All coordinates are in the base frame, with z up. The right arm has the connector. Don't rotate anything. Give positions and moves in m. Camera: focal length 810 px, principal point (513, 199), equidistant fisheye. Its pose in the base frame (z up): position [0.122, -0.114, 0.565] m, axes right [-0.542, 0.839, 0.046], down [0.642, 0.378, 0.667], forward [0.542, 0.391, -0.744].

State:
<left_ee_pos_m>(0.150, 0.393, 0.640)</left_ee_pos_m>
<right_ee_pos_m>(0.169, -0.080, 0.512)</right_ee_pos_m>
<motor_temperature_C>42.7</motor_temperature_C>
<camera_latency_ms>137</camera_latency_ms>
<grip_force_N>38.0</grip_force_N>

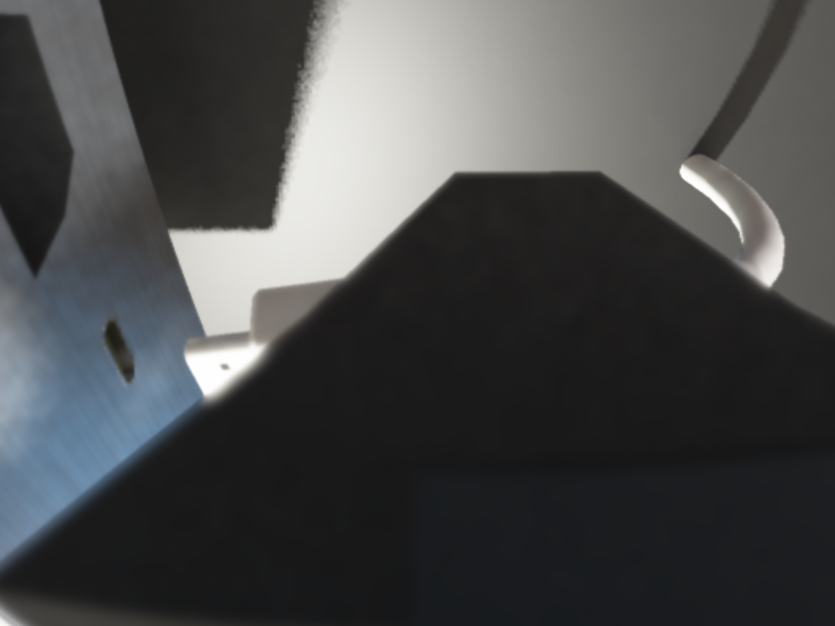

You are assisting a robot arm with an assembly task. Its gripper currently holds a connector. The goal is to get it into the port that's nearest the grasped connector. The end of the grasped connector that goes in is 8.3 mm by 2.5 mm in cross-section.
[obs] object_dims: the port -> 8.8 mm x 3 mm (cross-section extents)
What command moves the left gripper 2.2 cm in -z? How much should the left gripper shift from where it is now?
(0.000, 0.000, -0.022)
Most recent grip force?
38.0 N
